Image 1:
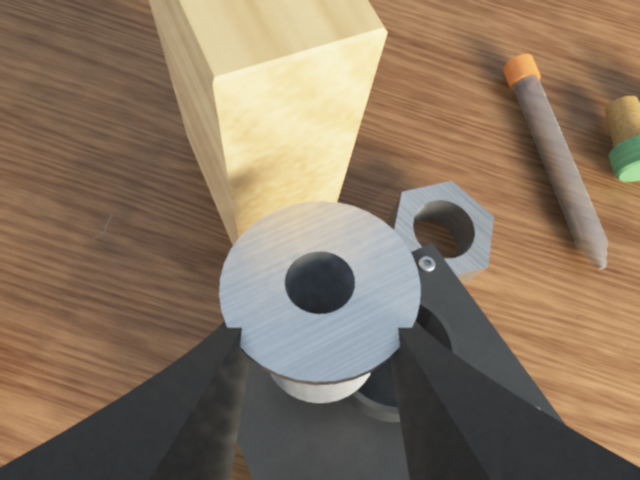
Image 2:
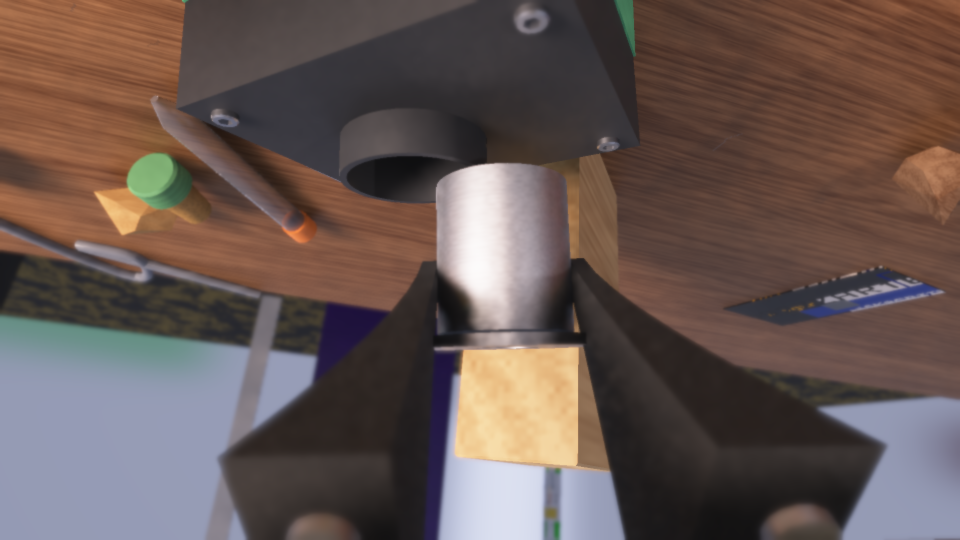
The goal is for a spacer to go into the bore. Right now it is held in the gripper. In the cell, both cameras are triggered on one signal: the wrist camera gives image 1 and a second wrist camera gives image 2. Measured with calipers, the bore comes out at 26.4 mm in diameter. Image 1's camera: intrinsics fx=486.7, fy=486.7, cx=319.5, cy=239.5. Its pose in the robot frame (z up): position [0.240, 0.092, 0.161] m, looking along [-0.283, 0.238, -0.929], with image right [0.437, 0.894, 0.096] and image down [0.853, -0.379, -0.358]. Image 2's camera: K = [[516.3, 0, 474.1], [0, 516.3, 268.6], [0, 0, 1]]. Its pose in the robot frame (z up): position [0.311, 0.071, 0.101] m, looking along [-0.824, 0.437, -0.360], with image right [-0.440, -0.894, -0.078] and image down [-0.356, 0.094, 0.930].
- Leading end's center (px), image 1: (320, 345)
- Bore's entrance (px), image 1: (394, 348)
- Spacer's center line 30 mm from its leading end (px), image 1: (319, 285)
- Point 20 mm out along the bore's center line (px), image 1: (408, 313)
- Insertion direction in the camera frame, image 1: [0.00, 0.53, 0.85]
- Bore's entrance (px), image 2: (414, 181)
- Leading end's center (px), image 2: (501, 187)
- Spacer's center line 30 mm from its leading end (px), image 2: (505, 339)
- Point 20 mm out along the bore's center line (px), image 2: (414, 280)
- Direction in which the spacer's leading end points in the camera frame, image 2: [-0.02, -0.98, 0.17]
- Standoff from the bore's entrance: 1.5 mm
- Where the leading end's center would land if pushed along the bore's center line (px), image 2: (501, 180)
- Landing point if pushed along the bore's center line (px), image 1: (320, 347)
